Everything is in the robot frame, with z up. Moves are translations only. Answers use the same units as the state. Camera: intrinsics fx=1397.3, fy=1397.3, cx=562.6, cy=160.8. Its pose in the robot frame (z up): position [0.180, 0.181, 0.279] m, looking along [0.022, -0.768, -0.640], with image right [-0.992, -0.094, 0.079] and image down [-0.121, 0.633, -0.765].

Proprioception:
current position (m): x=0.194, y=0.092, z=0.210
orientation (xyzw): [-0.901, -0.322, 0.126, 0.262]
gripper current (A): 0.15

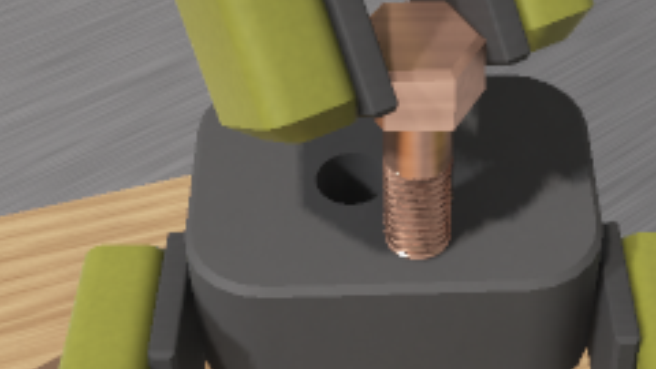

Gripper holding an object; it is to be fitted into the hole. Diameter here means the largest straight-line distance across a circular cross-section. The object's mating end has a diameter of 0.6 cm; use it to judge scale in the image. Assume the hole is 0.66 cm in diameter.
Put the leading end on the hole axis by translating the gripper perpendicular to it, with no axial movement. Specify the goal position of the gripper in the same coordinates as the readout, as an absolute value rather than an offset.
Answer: x=0.201, y=0.086, z=0.211
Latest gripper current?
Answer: 0.15 A
